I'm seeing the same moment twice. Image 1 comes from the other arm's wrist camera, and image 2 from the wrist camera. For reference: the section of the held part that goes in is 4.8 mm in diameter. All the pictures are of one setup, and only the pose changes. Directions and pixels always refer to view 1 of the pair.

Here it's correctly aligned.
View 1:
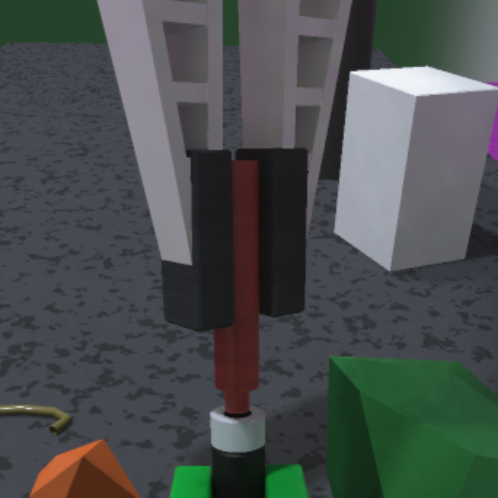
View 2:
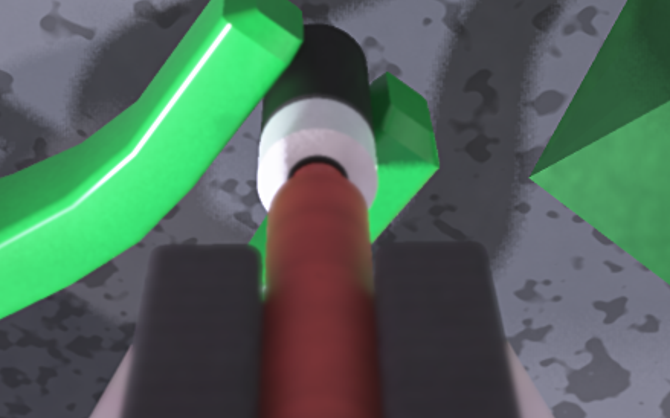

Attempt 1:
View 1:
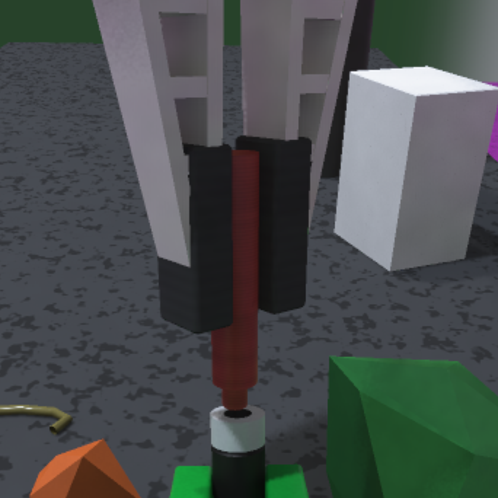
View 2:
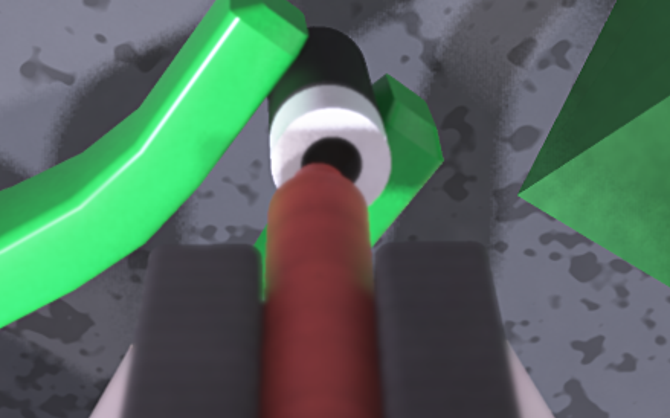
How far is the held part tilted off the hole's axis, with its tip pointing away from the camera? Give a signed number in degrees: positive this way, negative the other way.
5.5
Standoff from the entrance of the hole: 2.2 mm

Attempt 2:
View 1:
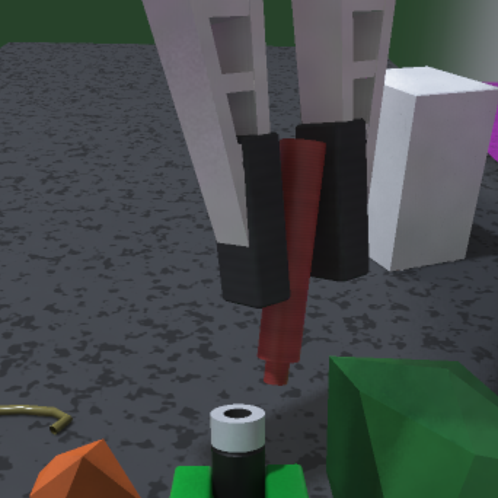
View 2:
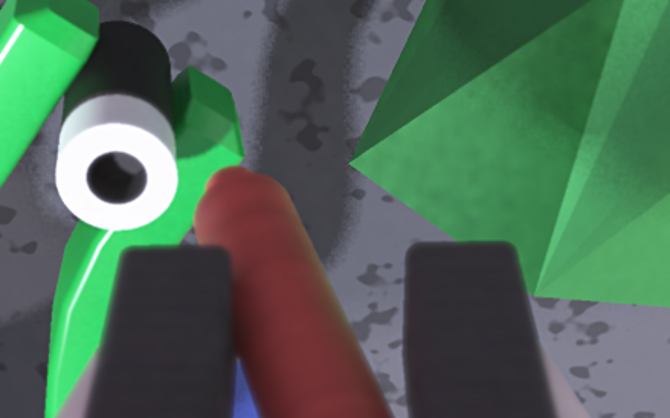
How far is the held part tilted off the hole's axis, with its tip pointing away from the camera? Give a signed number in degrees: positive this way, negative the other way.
-4.7
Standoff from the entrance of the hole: 4.0 mm

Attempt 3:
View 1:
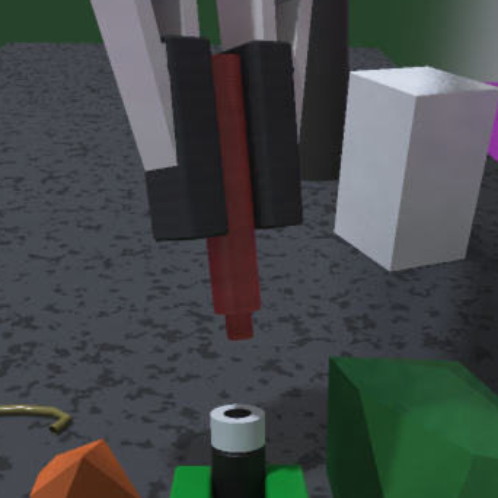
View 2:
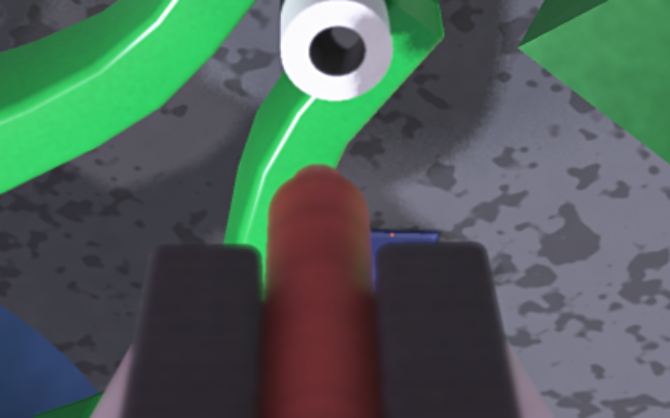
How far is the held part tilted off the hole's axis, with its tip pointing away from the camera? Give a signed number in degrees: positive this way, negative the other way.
-3.4
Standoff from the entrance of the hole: 15.9 mm
